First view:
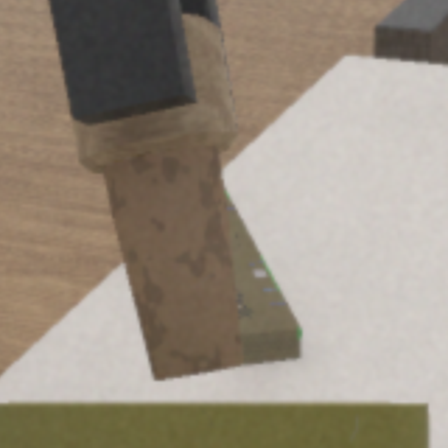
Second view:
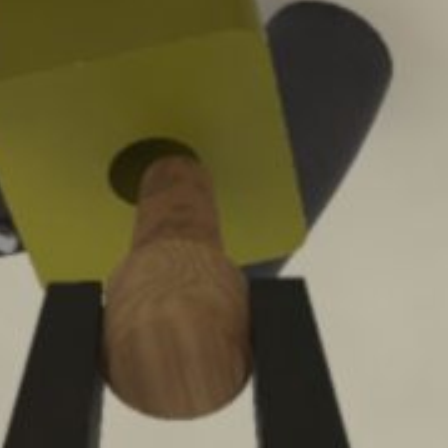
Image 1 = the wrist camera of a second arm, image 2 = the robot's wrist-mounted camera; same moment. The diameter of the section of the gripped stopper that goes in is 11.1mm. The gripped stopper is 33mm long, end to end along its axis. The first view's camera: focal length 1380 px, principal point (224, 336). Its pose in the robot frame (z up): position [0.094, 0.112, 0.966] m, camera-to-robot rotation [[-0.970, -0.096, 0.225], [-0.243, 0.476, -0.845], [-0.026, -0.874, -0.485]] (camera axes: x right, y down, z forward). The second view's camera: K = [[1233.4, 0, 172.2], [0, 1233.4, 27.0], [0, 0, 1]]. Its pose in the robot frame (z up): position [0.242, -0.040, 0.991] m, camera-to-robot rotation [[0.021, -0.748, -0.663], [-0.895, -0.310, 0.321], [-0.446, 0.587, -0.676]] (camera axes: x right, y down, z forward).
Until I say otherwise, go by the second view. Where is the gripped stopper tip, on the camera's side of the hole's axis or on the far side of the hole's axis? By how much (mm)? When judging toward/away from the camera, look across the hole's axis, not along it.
0 mm
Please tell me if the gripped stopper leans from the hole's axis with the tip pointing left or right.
Right
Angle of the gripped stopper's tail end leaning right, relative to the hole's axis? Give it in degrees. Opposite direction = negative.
-4
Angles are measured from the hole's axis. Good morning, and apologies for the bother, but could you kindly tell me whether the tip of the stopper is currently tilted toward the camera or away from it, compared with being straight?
Away
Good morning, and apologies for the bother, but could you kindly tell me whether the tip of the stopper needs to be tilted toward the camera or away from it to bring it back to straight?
Toward
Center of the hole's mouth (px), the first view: (196, 402)
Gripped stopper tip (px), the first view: (198, 373)
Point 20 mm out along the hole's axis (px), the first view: (197, 192)
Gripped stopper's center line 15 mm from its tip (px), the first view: (171, 219)
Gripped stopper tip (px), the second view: (177, 185)
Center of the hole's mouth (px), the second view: (155, 173)
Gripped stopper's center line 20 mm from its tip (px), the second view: (177, 287)
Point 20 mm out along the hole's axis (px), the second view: (167, 293)
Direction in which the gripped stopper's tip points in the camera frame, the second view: [0.01, -0.44, 0.90]
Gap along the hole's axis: 3 mm
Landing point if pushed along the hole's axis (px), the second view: (175, 170)
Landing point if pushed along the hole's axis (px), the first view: (198, 402)
